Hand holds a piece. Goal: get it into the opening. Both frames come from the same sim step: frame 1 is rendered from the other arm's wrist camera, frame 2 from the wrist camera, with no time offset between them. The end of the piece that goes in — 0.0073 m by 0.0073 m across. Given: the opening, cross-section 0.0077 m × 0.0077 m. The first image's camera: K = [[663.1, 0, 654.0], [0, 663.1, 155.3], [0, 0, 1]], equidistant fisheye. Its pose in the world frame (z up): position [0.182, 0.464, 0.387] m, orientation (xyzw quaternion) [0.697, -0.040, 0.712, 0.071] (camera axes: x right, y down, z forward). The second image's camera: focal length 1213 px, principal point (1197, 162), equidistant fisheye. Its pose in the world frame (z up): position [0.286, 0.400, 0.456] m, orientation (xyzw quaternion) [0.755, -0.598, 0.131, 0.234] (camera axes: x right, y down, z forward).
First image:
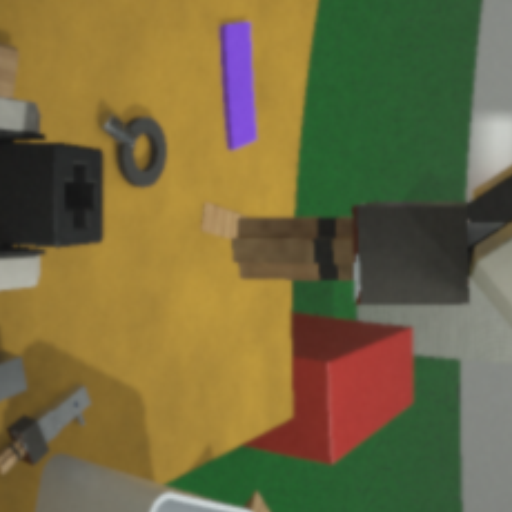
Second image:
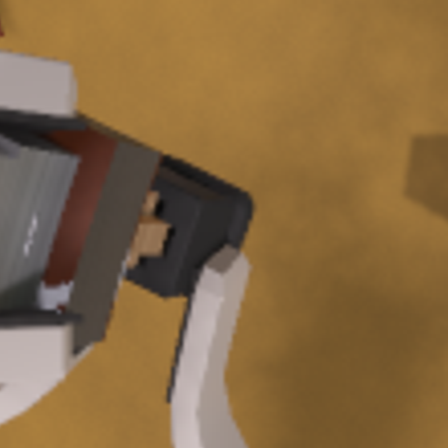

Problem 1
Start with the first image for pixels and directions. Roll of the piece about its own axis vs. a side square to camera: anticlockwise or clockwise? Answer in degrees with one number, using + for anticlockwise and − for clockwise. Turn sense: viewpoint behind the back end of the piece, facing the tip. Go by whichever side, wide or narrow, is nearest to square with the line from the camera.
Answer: 5
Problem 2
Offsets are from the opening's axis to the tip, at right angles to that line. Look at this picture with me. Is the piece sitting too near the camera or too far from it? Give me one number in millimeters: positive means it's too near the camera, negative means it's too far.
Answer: -2.9 mm
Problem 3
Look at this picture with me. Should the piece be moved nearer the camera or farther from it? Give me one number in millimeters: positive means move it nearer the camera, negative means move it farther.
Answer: +2.9 mm
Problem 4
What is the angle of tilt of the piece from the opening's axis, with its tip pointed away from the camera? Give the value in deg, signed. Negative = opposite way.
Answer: 0
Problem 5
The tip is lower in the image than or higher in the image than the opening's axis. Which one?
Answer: Lower
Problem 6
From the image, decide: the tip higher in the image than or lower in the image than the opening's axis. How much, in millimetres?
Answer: Lower, 5.9 mm
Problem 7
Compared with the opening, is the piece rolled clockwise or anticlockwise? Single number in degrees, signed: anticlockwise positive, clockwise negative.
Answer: 1
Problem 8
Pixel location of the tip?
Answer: (241, 247)
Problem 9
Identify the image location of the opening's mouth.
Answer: (81, 195)
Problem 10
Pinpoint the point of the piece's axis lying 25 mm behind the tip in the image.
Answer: (438, 248)
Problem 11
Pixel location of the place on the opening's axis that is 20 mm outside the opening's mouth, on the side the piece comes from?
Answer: (215, 197)
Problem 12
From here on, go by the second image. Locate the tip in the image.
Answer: (134, 224)
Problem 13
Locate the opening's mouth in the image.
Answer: (141, 228)
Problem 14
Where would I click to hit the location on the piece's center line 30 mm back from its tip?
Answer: (20, 219)
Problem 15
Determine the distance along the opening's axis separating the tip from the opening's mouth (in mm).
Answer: 22.4 mm
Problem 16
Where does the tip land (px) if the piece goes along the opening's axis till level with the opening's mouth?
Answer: (192, 226)
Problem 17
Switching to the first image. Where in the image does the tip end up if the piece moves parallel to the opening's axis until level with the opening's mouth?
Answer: (92, 242)
